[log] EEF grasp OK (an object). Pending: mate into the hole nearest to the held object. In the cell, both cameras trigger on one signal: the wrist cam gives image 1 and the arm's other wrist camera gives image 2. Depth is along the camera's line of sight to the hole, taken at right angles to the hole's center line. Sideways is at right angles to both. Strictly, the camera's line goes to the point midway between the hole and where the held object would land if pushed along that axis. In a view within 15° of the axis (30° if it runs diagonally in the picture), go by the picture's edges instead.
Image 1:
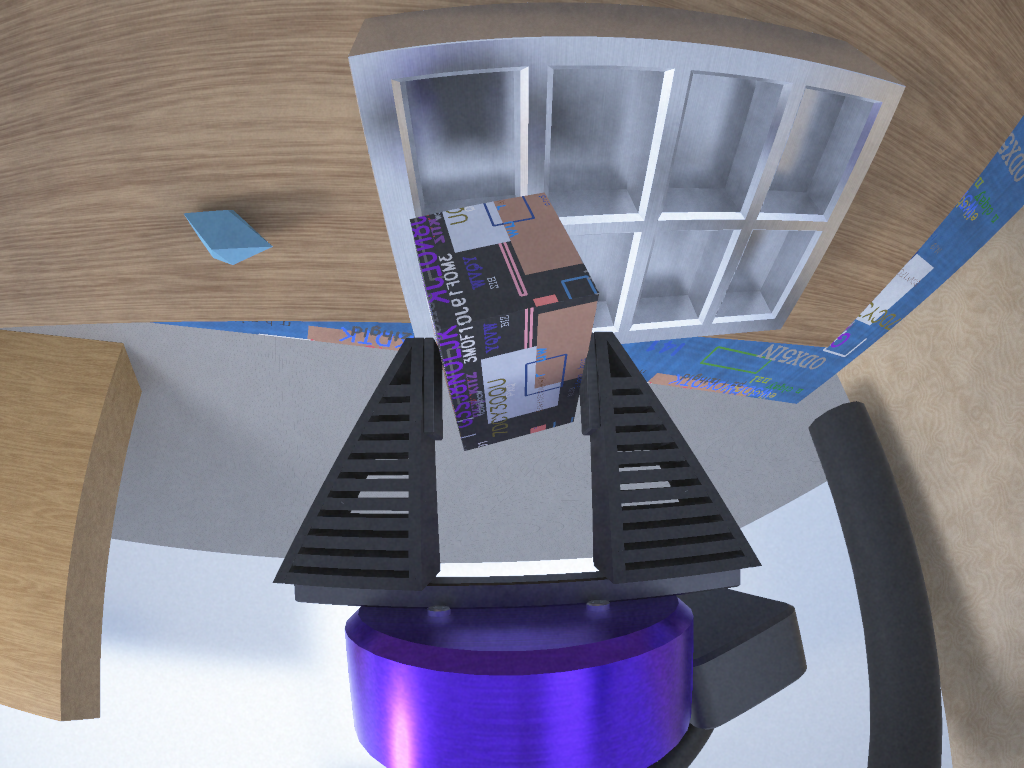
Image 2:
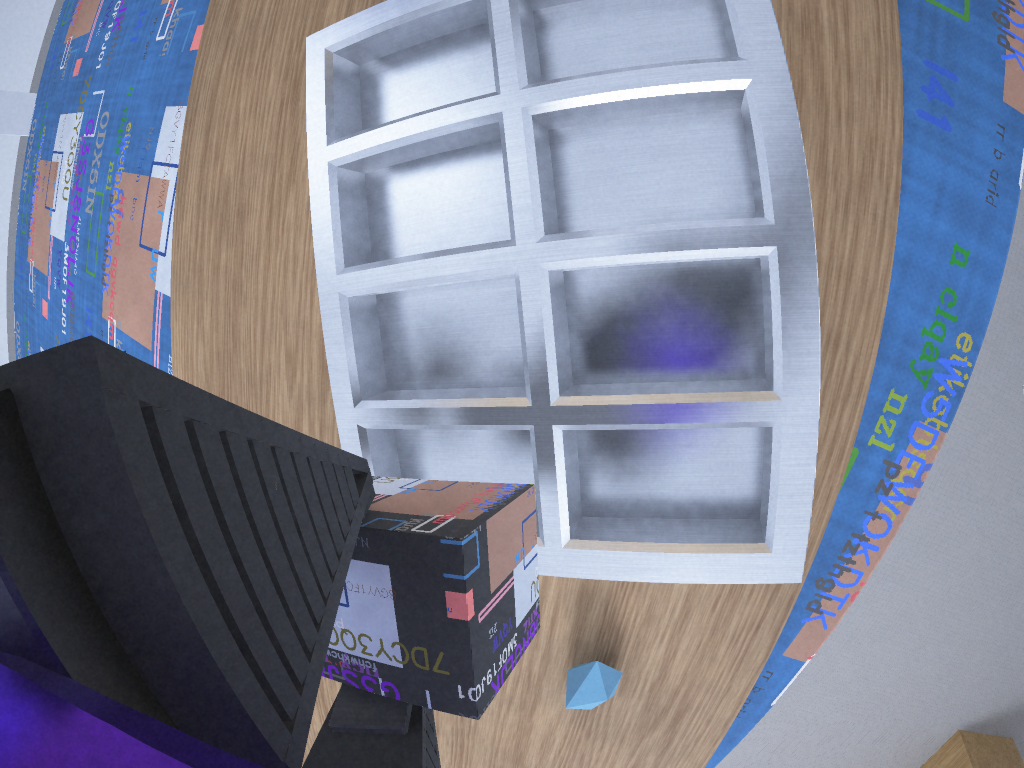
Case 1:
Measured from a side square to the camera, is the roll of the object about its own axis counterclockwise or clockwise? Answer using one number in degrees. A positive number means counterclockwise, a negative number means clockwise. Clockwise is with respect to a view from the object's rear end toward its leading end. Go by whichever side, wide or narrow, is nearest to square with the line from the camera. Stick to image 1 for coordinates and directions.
-10
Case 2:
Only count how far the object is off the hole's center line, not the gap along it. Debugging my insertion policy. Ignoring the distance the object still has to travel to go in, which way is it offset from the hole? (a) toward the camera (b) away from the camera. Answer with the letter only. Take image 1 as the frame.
b
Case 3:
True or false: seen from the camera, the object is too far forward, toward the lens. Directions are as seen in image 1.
False
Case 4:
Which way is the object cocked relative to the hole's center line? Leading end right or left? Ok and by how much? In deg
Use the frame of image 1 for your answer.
9 degrees left
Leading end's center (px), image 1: (484, 283)
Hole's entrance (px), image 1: (467, 159)
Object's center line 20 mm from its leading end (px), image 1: (504, 341)
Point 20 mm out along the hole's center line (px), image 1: (471, 197)
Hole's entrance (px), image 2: (445, 484)
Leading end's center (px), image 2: (421, 547)
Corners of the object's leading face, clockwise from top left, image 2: (321, 472), (535, 484), (540, 626), (336, 591)
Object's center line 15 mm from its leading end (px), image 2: (384, 571)
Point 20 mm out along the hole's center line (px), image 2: (411, 511)
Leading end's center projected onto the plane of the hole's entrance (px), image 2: (489, 483)
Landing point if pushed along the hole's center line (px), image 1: (473, 197)
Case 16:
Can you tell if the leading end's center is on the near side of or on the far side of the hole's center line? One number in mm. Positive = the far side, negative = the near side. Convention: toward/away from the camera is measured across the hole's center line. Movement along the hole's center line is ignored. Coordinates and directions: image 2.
-12.1
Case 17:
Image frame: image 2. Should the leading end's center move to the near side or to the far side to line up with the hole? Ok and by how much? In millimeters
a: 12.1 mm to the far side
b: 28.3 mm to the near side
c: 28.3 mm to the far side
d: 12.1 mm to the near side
a
